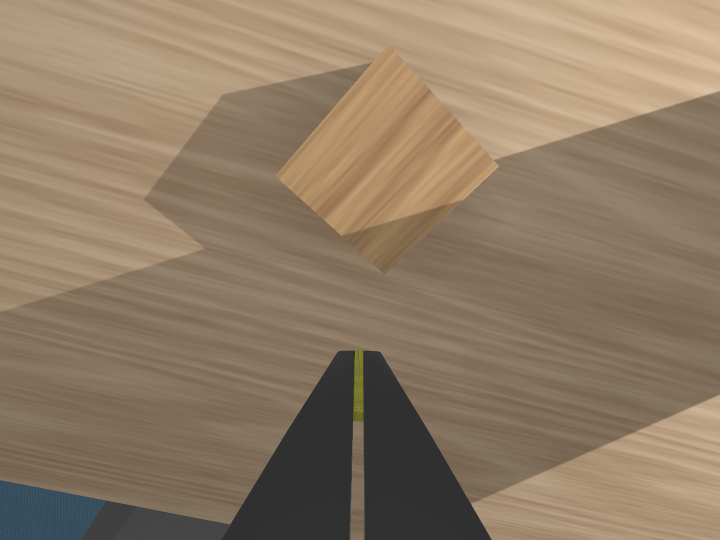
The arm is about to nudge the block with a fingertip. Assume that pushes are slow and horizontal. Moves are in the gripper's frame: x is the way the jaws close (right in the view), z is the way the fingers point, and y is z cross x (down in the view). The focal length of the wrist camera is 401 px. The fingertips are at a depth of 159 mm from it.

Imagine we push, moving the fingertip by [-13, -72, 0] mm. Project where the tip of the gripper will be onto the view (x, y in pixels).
[320, 169]

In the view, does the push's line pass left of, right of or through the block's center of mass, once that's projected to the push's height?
Left of it

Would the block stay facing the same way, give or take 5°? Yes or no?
No

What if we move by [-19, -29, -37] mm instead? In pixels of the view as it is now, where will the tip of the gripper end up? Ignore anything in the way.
[294, 341]

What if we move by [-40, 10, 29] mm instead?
[275, 336]

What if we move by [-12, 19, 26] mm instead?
[333, 357]
